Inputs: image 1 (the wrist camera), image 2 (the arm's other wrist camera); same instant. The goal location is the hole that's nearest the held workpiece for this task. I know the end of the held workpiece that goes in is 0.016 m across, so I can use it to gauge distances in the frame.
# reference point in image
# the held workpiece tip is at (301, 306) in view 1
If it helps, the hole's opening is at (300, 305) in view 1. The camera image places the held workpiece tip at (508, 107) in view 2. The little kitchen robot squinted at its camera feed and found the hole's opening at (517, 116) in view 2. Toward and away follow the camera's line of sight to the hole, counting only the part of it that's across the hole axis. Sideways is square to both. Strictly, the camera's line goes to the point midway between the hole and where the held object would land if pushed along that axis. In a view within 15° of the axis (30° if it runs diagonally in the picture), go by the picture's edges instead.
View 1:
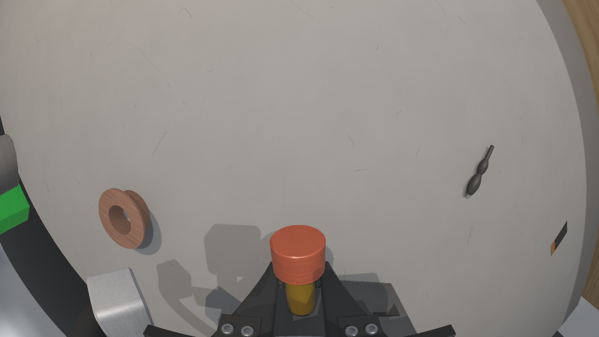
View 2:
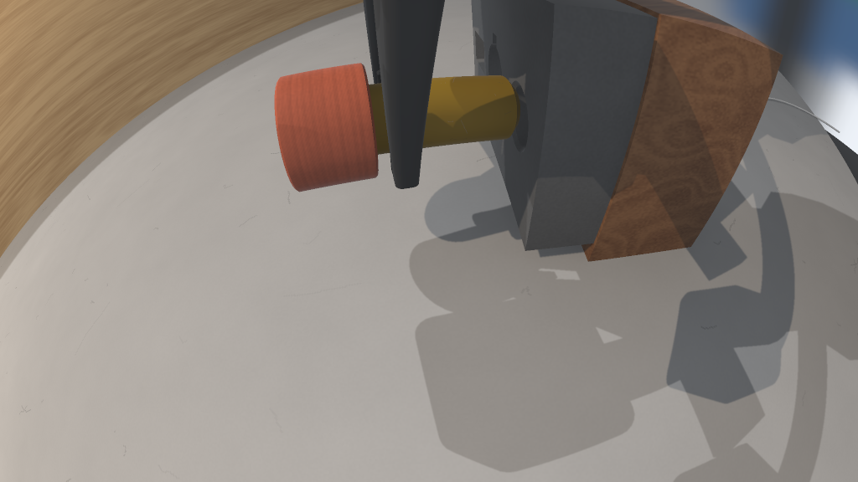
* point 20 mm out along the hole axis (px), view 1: (307, 282)
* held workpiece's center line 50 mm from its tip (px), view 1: (297, 242)
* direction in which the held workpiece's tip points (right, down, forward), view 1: [0.04, 0.94, 0.33]
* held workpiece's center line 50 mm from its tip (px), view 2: (296, 133)
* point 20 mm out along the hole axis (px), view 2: (438, 122)
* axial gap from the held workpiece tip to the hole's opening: 3 mm
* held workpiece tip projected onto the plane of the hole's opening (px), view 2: (518, 106)
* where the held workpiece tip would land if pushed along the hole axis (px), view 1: (300, 309)

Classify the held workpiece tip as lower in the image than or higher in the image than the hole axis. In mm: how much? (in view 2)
higher, 3 mm

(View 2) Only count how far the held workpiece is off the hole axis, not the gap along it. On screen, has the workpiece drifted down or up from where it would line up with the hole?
Up

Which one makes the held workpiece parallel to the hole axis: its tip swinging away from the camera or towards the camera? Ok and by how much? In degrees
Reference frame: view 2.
towards, 14°

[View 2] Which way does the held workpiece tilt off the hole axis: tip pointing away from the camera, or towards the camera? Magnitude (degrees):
away, 14°

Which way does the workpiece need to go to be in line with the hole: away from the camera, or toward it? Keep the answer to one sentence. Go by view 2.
It needs to go away from the camera.

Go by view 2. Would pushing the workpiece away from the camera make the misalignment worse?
No
